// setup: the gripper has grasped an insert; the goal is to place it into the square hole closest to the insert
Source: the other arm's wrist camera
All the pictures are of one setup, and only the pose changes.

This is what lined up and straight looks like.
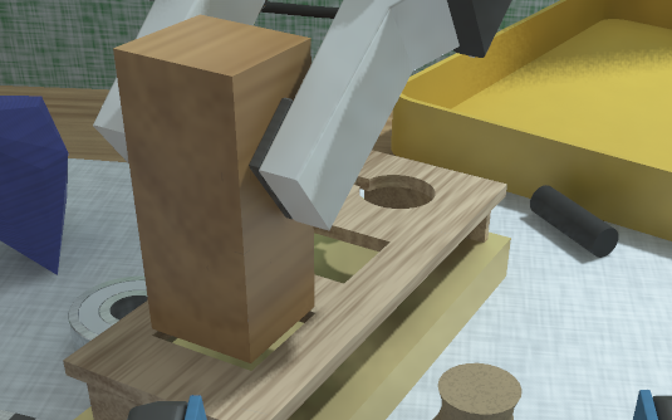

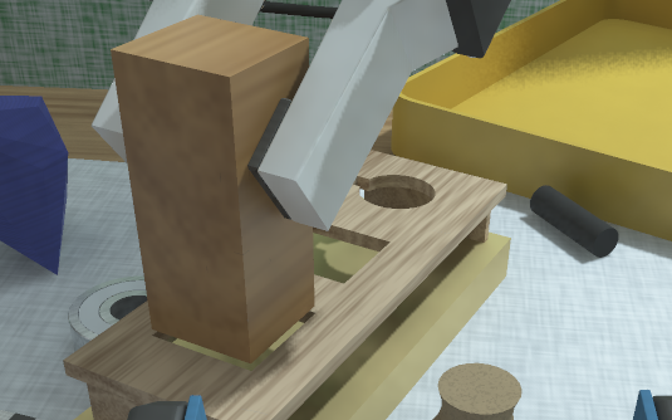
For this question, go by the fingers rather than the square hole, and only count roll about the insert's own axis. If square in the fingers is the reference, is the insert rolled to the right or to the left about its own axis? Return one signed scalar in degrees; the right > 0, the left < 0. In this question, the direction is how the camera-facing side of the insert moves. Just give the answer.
0
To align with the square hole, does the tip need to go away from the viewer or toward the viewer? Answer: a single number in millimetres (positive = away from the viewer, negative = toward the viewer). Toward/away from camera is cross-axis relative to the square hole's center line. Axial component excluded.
0.0
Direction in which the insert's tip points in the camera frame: [-0.04, 0.80, 0.60]
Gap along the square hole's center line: 1.8 mm

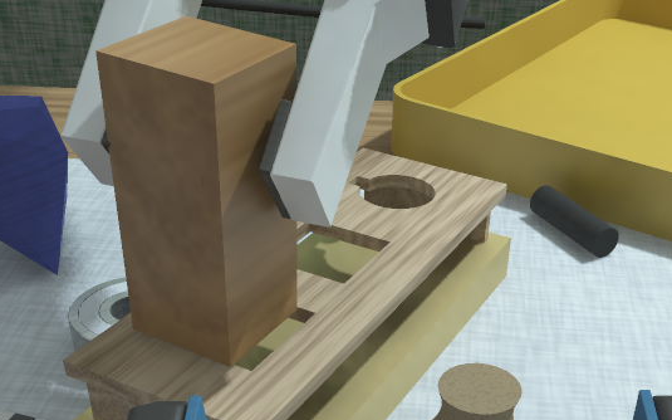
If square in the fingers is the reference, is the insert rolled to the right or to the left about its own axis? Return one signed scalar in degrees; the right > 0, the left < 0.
-13
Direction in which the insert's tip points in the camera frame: [-0.07, 0.79, 0.61]
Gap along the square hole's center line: 1.4 mm

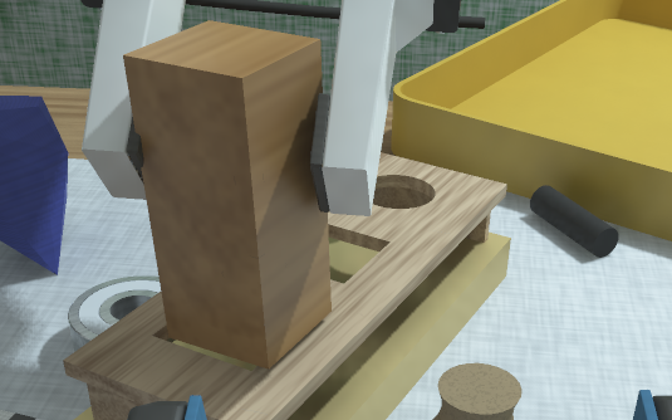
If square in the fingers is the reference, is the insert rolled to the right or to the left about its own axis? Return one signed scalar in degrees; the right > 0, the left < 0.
-23
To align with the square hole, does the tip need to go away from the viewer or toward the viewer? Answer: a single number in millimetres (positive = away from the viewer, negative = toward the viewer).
2.8
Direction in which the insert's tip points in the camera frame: [-0.02, 0.81, 0.59]
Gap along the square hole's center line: 1.6 mm

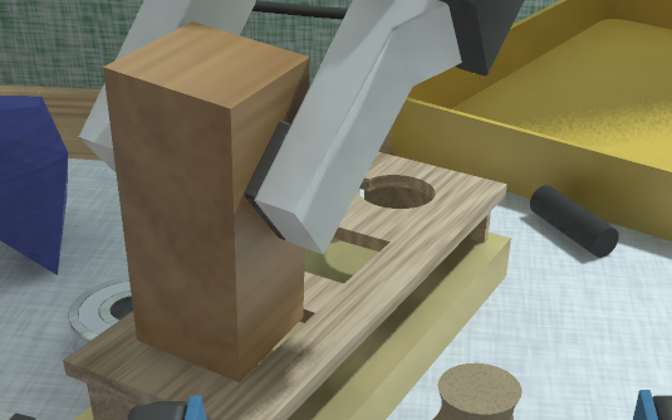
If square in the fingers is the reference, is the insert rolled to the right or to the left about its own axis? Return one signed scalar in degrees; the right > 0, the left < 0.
0
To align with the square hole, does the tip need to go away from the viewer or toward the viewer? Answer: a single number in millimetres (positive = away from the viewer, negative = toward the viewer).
4.4
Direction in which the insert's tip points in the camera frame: [-0.10, 0.74, 0.66]
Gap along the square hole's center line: 2.0 mm

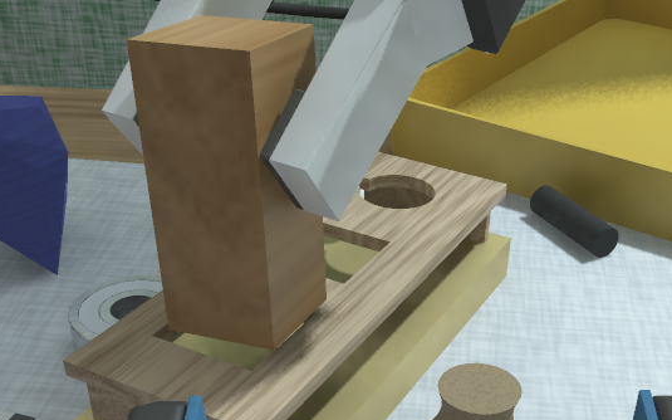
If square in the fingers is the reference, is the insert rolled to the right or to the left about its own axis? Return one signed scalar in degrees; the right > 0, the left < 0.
8
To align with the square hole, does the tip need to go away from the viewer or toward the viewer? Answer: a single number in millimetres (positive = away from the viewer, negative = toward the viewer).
-0.6
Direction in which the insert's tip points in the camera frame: [-0.01, 0.86, 0.52]
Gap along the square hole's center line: 2.2 mm

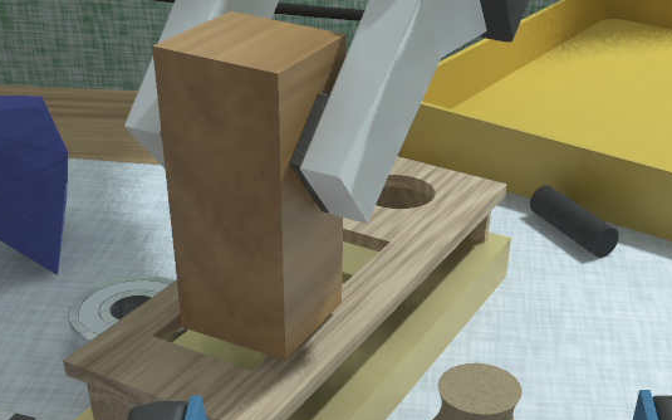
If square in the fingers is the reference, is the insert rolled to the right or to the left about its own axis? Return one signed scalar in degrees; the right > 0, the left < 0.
0
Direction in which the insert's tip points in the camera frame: [-0.06, 0.80, 0.60]
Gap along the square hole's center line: 2.8 mm

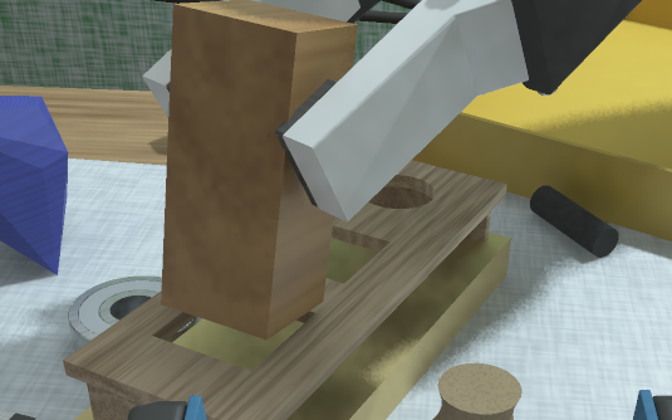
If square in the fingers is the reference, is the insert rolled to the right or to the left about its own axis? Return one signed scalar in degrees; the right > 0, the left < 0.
20
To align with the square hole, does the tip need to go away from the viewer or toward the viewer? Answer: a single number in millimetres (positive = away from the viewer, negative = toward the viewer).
0.8
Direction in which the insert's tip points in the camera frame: [-0.16, 0.88, 0.45]
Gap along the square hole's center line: 6.0 mm
